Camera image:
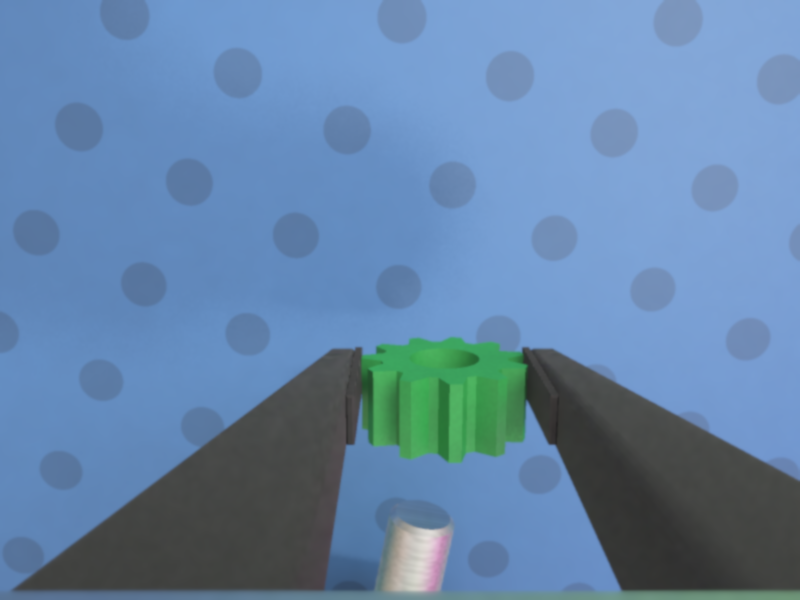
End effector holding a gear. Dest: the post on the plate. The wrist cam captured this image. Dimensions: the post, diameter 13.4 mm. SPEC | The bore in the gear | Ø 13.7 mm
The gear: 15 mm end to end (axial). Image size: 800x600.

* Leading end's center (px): (443, 428)
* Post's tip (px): (423, 514)
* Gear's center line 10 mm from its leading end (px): (444, 380)
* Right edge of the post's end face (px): (450, 520)
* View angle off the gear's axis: 68°
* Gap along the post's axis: 18.8 mm
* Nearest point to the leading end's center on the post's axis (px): (440, 429)
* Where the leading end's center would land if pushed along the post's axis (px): (425, 513)
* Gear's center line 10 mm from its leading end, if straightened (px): (453, 382)

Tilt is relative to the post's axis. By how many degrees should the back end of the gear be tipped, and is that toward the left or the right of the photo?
10°, toward the right.

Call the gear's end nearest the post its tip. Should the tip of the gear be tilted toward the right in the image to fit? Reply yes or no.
no

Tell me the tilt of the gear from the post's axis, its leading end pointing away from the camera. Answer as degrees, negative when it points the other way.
0
